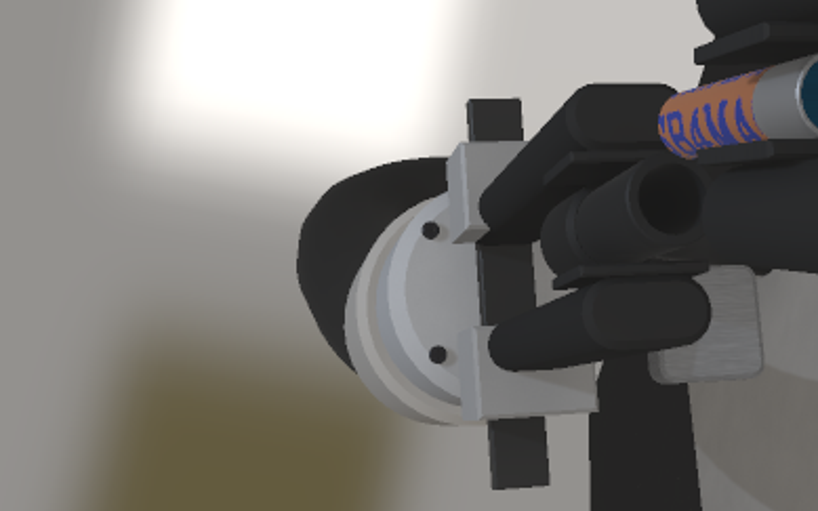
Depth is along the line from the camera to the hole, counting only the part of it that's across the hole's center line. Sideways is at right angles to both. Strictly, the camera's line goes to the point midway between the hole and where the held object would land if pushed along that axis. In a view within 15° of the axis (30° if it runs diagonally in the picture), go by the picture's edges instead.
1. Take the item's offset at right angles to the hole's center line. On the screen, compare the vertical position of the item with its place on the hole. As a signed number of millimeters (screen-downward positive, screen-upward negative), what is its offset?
-9 mm

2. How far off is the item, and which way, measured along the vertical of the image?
9 mm toward the top

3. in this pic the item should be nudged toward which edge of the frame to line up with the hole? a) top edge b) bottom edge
b

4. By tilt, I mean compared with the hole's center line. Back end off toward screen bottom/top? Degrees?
Toward screen bottom, 8.6°

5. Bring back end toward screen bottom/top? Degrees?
Toward screen top, 8.6°

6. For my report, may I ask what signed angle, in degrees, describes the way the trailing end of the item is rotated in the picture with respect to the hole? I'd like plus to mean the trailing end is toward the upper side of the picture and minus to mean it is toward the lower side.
-8.6°

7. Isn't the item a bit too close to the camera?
No

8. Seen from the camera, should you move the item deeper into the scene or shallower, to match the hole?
Shallower
